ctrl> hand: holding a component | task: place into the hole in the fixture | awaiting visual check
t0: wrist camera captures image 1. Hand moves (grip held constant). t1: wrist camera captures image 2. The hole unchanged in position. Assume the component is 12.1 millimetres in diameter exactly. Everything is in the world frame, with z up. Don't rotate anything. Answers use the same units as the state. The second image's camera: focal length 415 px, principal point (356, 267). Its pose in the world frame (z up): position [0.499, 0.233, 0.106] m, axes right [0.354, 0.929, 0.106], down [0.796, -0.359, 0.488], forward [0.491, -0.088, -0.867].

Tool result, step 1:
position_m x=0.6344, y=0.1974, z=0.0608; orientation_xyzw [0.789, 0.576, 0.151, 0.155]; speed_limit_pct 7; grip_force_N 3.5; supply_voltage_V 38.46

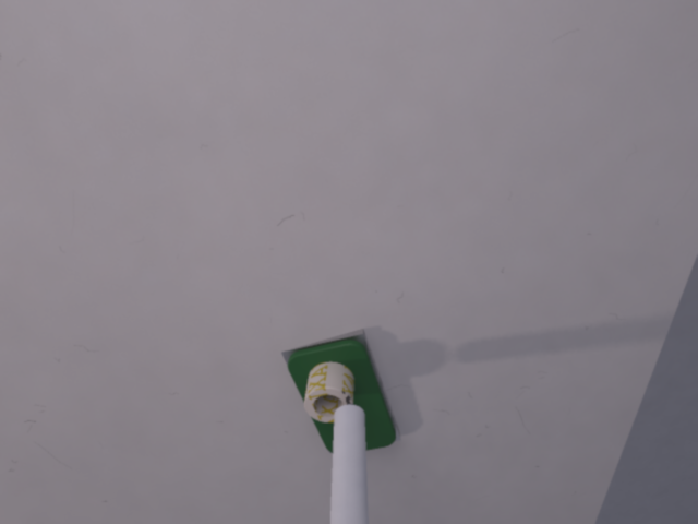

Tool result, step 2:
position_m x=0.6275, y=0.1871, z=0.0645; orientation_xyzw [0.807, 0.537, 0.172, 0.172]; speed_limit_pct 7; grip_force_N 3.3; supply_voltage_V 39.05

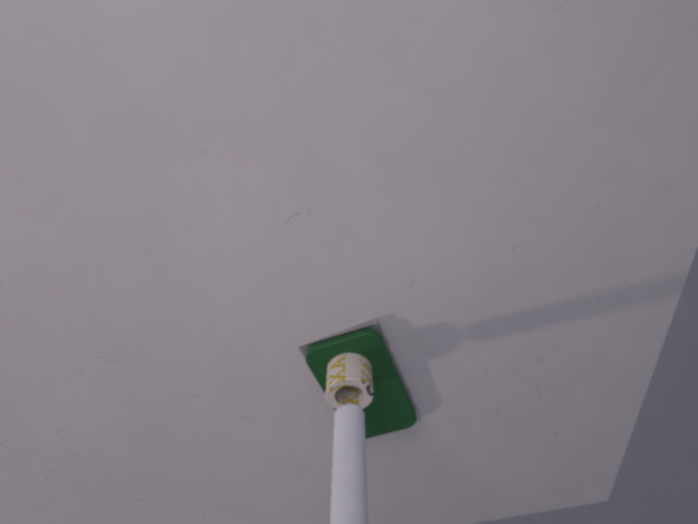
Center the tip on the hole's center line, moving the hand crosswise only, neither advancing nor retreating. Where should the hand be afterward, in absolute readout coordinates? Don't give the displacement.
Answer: x=0.6275, y=0.1871, z=0.0645
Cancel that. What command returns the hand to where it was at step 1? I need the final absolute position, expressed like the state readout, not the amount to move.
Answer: x=0.6344, y=0.1974, z=0.0608
